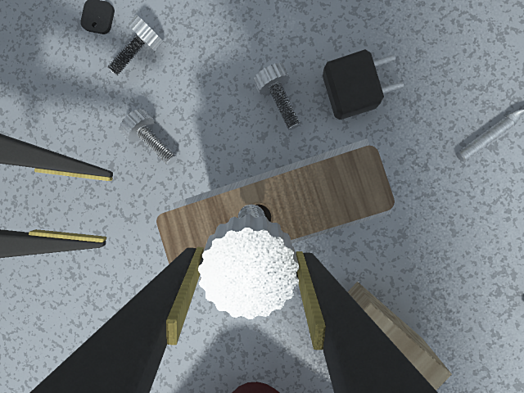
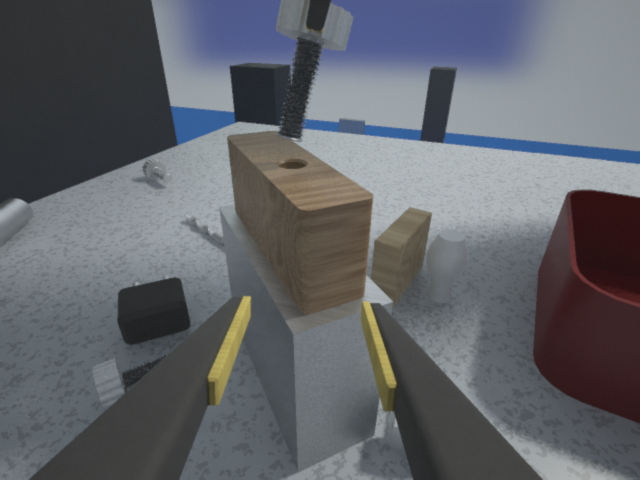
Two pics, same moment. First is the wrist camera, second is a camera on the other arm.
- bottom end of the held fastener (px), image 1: (251, 216)
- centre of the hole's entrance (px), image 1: (257, 217)
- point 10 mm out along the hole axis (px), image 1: (254, 219)
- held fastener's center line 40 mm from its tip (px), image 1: (249, 270)
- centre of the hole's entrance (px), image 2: (292, 163)
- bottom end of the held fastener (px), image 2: (289, 138)
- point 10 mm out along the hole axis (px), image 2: (291, 137)
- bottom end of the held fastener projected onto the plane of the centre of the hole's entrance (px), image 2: (289, 164)
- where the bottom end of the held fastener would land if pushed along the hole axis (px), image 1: (255, 215)
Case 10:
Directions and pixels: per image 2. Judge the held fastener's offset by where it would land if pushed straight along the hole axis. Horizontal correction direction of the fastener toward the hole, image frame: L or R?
R
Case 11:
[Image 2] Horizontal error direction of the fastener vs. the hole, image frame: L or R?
L
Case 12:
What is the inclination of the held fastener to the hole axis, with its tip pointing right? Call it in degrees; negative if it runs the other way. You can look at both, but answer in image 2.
-14.5
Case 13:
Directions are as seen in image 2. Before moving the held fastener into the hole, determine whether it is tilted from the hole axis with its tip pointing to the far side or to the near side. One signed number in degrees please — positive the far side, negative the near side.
-9.0
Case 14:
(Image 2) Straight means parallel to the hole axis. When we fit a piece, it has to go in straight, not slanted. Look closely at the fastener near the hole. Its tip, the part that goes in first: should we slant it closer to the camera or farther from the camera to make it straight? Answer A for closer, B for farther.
B
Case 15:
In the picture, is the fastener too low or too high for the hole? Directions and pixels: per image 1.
It's too high in the picture.
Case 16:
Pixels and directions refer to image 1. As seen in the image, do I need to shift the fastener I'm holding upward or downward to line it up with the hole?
downward
